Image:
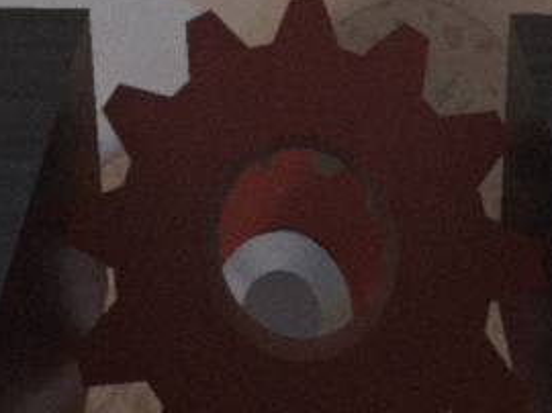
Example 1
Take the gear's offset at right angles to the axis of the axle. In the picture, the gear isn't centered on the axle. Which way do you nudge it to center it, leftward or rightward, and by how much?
Leftward, 1.3 mm
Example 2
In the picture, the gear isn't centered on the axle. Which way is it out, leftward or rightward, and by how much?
Rightward, 1.3 mm
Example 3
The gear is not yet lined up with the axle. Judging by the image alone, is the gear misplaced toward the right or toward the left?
Toward the right
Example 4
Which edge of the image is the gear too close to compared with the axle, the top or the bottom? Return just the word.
top
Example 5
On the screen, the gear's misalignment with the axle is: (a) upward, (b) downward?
(a) upward
